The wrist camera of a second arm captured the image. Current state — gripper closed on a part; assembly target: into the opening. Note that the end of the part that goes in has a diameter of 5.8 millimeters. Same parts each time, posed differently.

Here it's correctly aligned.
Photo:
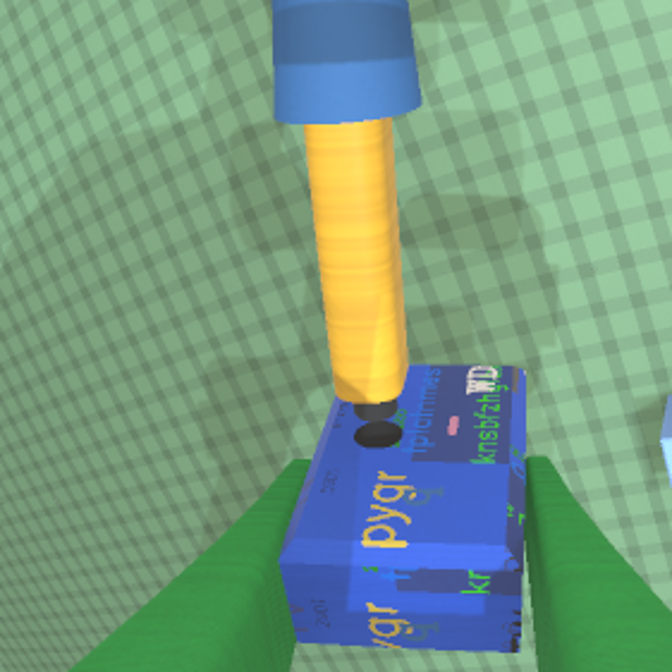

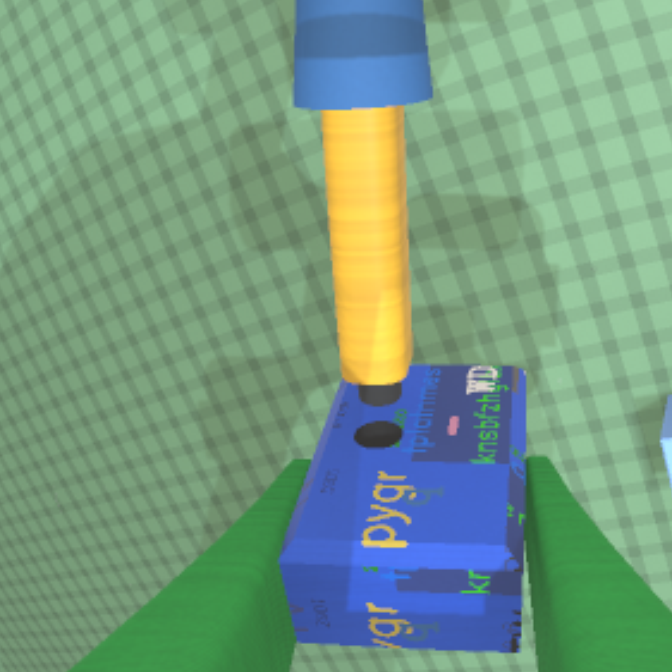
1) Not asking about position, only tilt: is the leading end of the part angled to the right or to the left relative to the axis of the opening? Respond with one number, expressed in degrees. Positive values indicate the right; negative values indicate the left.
-1

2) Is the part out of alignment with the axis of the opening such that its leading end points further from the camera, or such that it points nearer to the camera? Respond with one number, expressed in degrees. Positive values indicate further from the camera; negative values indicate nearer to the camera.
-3

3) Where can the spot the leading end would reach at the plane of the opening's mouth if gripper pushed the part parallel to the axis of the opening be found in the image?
(382, 419)

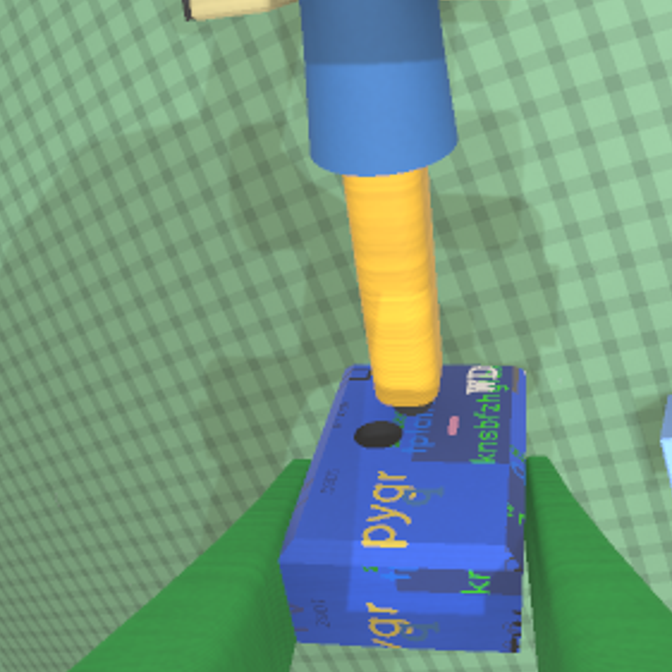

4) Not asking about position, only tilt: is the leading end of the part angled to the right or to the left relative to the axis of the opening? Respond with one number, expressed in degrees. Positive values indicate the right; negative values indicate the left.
2

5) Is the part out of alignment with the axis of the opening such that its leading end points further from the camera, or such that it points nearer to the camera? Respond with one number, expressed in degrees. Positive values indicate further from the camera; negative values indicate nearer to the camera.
11

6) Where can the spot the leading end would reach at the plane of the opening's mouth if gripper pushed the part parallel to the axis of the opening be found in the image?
(412, 406)

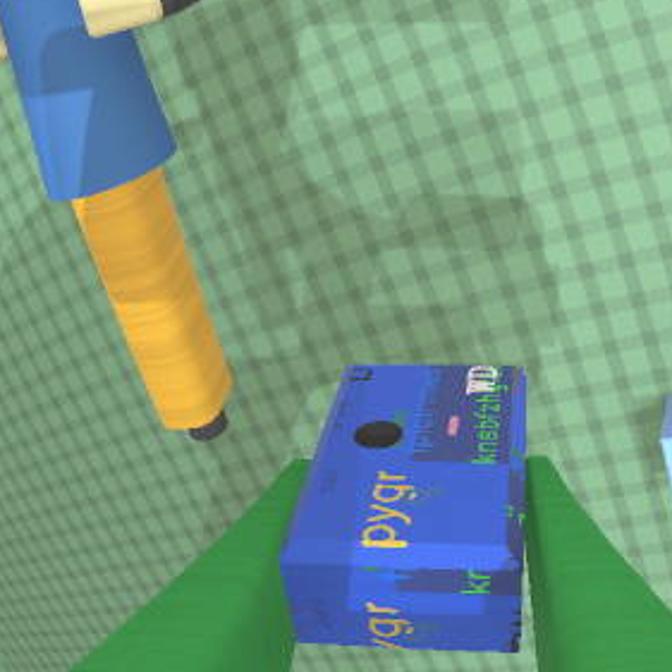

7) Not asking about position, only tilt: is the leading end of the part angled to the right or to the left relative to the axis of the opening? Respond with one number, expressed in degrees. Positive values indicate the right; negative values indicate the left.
7

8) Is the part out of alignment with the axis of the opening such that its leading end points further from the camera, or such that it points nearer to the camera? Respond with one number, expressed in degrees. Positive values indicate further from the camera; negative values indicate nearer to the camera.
4

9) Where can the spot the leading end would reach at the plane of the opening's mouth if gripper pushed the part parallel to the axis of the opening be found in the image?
(209, 431)

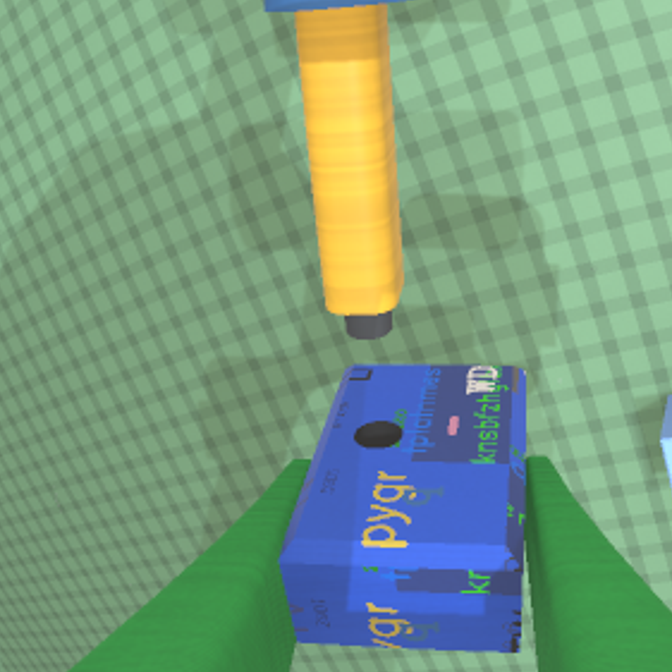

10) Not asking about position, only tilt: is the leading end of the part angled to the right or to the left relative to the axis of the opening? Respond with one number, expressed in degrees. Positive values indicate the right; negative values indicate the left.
0

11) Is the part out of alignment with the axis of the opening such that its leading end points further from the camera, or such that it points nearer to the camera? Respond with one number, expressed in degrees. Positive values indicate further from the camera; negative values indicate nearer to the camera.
0

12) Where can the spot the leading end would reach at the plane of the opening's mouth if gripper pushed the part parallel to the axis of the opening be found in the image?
(380, 434)

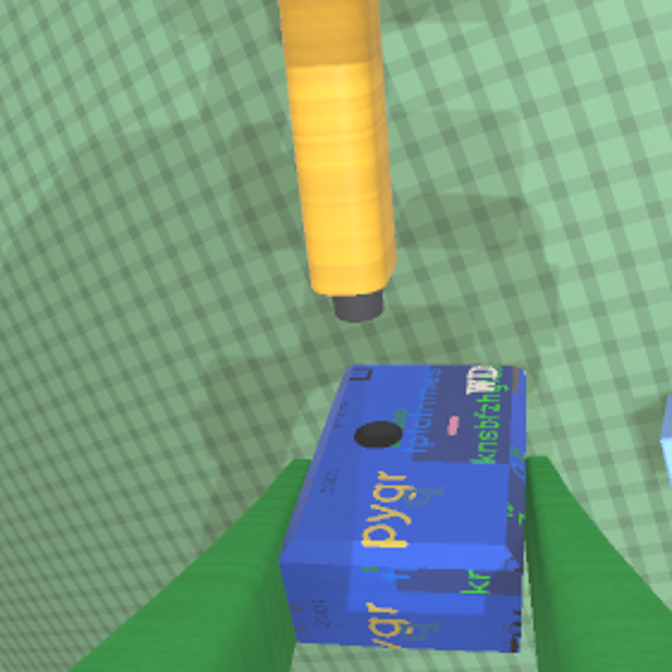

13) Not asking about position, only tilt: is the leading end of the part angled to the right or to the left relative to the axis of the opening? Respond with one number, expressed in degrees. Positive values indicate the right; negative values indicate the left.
0

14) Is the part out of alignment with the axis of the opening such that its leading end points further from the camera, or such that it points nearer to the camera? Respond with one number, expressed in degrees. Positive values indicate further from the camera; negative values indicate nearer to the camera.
0

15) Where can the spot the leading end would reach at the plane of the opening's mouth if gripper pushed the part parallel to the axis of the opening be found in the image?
(374, 452)

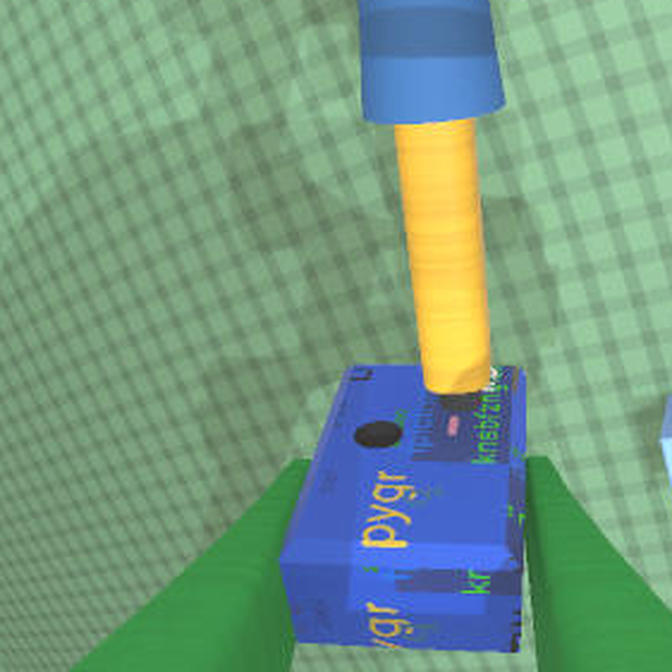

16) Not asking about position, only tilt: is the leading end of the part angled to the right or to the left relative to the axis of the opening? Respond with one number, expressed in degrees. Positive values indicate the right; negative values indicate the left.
3

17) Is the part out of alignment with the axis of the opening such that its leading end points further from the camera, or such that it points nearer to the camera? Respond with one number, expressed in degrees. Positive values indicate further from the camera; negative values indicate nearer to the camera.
0

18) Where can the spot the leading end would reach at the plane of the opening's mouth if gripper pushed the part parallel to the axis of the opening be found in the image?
(461, 417)

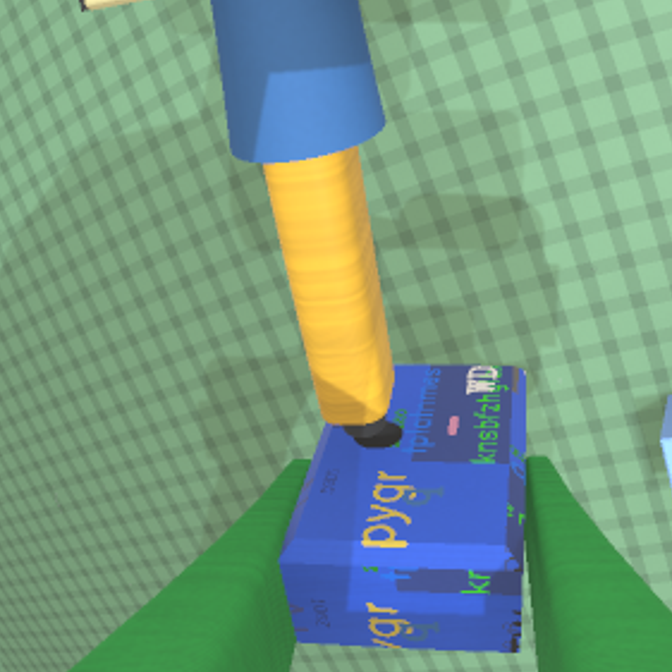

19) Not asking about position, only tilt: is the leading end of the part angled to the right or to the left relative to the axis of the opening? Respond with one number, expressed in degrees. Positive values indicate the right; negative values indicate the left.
4

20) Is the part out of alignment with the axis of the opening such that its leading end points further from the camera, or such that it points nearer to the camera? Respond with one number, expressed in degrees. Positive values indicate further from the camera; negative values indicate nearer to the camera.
6

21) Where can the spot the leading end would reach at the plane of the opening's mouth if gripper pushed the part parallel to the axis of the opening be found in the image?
(367, 443)
